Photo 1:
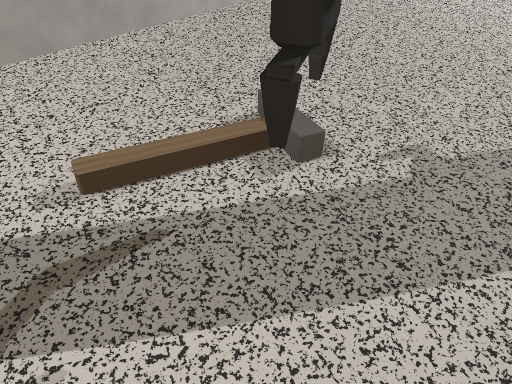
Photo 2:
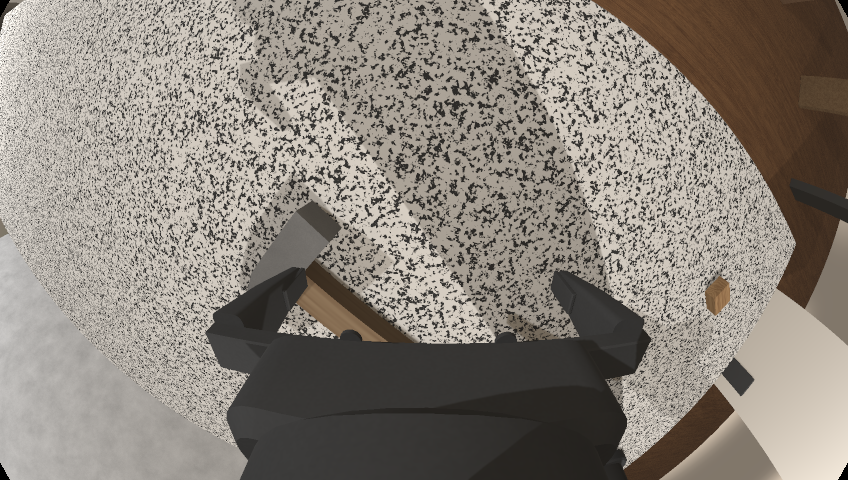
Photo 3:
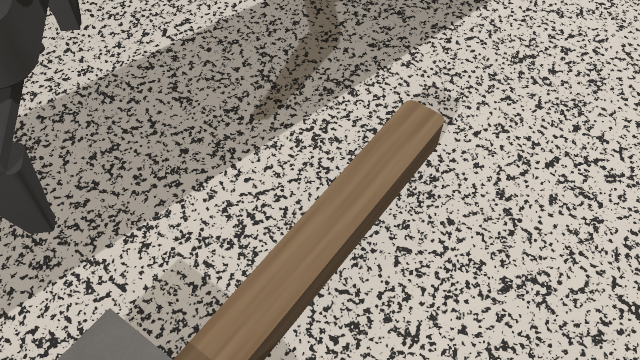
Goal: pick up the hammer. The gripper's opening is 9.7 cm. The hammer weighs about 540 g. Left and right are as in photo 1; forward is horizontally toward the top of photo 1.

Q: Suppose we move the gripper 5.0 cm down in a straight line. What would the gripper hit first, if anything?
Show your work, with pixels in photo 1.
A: Path of the gripper's tip: (299, 107) to (293, 168)
Height above the table: 8.5 cm to 3.4 cm
Nothing is in the way.
Answer: Nothing
